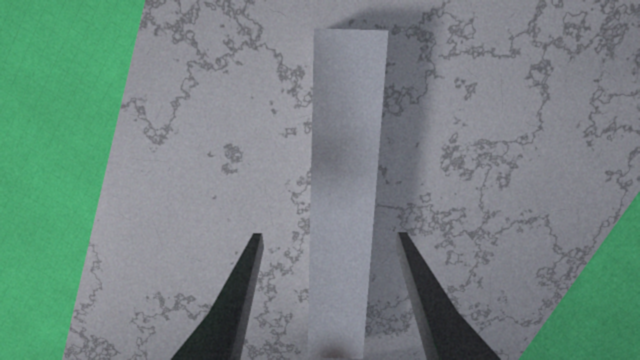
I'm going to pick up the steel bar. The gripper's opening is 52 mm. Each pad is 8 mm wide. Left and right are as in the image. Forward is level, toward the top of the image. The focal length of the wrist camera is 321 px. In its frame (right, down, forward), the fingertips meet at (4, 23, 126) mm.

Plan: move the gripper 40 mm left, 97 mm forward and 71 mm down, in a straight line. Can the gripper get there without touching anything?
Yes.
